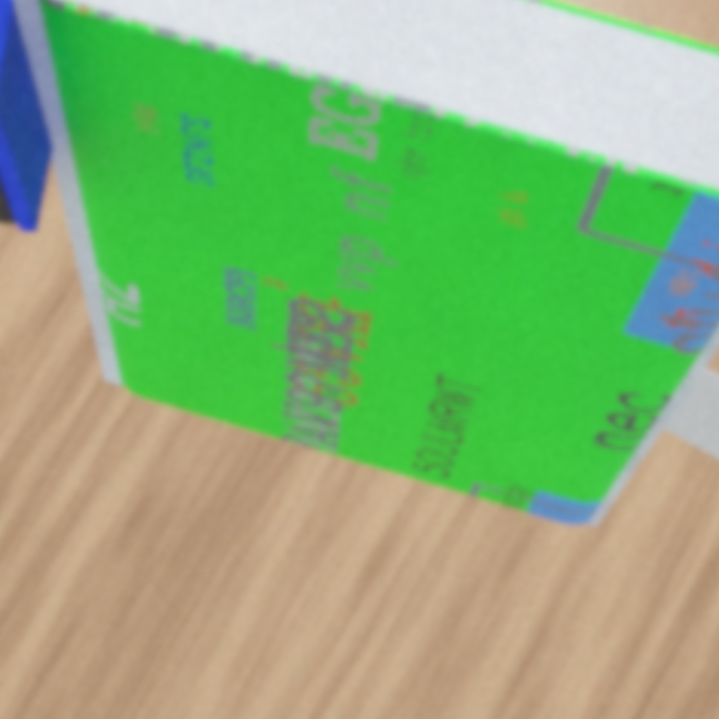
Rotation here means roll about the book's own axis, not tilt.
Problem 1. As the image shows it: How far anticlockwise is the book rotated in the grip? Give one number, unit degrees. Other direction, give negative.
-9
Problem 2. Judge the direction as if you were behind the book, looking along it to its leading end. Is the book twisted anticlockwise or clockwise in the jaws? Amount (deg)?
Clockwise, 9 deg
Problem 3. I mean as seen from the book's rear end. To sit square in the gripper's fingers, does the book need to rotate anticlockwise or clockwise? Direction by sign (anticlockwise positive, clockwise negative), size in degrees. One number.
9
